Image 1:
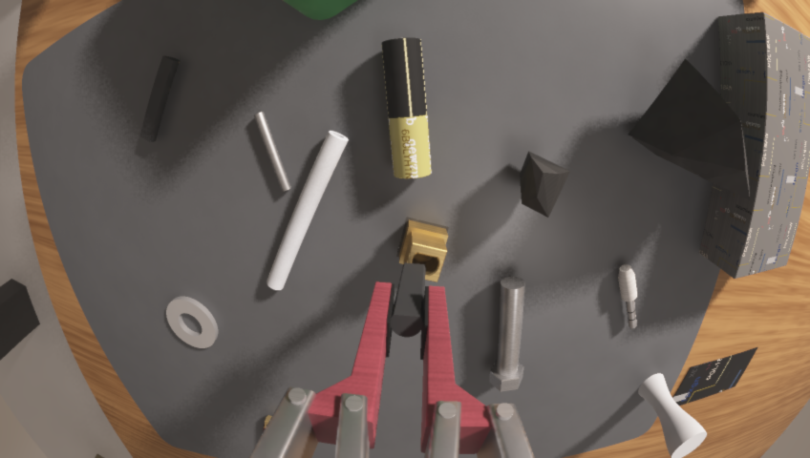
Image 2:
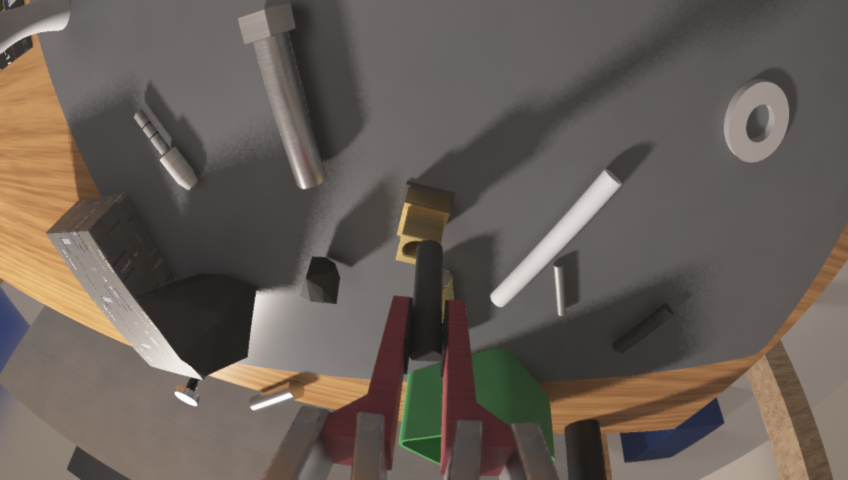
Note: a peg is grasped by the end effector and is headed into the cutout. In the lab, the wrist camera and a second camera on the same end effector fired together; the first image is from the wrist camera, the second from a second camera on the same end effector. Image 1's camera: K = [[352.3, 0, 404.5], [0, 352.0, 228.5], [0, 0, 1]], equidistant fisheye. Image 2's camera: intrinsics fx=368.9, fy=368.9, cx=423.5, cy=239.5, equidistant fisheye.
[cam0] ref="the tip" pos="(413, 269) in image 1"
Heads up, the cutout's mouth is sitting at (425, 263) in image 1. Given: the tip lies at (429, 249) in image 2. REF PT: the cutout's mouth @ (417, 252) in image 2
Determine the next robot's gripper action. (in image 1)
Tilt the peg's rear end 4 degrees right and 3 degrees away from the camera, pivoting on its tip. Roll it 11 degrees clockwise, as seen from its rear end. Move the peg 6 mm right and 2 mm toward the camera. Then guide it straight in.
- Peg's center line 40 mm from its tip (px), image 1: (408, 310)
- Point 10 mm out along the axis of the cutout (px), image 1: (426, 272)
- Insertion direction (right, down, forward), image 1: [0.00, -0.30, 0.95]
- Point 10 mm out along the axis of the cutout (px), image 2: (414, 269)
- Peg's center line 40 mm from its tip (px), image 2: (426, 332)
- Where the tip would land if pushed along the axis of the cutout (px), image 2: (429, 248)
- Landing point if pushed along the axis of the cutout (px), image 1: (413, 269)
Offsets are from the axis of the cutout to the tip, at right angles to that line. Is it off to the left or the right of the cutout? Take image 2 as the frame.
right
